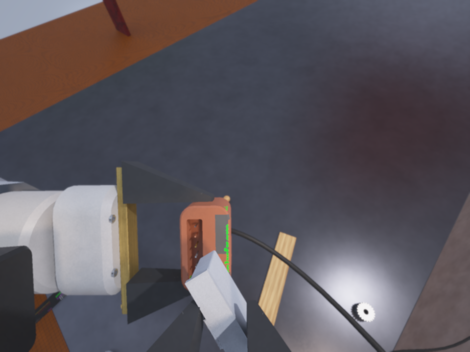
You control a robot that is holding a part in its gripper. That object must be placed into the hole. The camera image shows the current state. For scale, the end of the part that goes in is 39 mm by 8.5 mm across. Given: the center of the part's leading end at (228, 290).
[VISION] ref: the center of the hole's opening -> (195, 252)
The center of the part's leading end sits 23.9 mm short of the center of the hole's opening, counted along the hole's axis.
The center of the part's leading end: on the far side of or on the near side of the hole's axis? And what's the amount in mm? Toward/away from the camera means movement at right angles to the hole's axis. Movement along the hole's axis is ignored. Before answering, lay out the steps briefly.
Leading end at (228, 290), hole at (195, 252)
Gap along the axis ≈ 23.9 mm
Pushed straight in, it lands at (229, 265)
Its miss has a component of 5.2 px to the far side
Scale that way ≈ 1.69 px/mm
Offset = 5.2 / 1.69 = 3.1 mm
Answer: Far side, 3.1 mm

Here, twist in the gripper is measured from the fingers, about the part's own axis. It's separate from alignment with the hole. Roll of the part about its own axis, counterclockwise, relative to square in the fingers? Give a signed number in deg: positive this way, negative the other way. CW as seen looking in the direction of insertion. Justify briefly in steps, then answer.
Across its leading end, its midline runs from (220, 295) to (236, 285)
Square in the fingers, that would run from (219, 290) to (237, 290)
So it's rolled about 31° counterclockwise
Answer: 31

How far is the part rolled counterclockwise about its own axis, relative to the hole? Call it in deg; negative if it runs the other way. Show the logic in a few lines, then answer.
Across its leading end, its midline runs from (220, 295) to (236, 285)
Matched to the hole, that would run from (219, 290) to (237, 290)
So it's rolled about 30° counterclockwise
Answer: 30

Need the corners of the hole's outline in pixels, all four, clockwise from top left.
(186, 219), (202, 219), (203, 286), (188, 286)

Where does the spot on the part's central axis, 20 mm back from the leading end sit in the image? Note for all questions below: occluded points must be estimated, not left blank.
(226, 318)

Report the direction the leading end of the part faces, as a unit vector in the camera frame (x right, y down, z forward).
[0.01, 0.02, 1.00]

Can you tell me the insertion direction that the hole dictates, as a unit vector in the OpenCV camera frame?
[0.00, -0.05, 1.00]

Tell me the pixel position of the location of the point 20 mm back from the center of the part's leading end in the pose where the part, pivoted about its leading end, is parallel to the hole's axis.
(227, 321)
